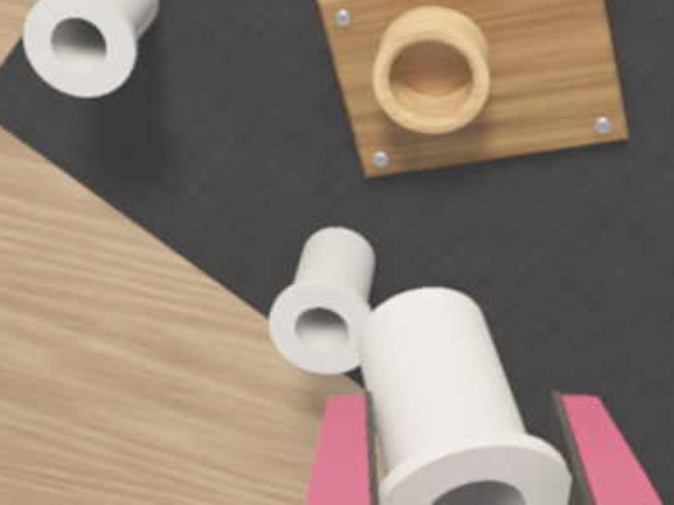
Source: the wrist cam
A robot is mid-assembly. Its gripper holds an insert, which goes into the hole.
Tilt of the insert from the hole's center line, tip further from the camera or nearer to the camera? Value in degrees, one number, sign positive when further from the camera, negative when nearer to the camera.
-7
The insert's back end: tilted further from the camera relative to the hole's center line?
yes
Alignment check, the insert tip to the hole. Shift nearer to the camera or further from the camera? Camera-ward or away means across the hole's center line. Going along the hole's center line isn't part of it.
further
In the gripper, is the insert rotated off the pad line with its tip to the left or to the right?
left
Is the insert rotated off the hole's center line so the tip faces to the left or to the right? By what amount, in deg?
18° left
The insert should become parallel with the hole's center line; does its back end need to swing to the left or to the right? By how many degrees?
18° left
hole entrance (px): (430, 82)
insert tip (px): (421, 336)
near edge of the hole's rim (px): (435, 43)
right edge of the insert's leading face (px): (483, 331)
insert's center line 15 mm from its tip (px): (445, 418)
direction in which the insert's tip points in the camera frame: [-0.15, -0.48, 0.86]
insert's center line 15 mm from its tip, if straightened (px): (413, 407)
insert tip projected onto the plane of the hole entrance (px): (447, 76)
